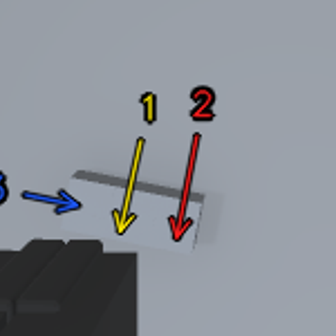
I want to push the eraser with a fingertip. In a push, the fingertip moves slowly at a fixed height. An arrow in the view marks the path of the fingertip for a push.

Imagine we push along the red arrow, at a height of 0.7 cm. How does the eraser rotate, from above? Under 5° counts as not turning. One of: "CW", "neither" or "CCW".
CW
